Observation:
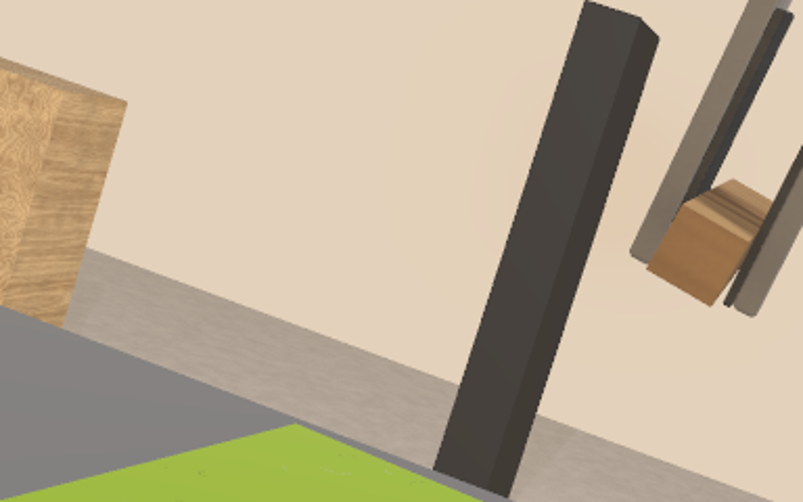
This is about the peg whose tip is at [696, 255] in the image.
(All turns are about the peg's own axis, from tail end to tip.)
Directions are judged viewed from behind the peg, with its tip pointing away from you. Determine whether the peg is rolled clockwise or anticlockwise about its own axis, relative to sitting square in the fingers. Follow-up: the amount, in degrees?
3° anticlockwise
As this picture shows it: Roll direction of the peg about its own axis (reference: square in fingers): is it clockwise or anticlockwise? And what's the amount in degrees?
3° clockwise
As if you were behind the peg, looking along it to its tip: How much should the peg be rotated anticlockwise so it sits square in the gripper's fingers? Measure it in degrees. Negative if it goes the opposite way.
-3
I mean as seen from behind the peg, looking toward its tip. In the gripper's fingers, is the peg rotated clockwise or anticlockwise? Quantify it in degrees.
3° anticlockwise
